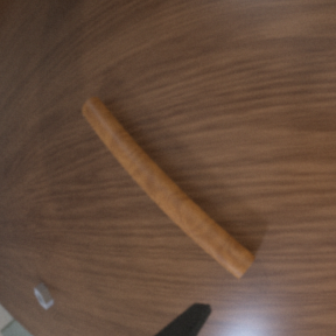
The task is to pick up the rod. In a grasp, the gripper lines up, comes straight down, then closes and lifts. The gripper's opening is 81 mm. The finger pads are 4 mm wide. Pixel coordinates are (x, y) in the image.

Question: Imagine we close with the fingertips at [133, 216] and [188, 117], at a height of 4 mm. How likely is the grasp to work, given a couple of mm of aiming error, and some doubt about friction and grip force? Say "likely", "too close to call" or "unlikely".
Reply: likely
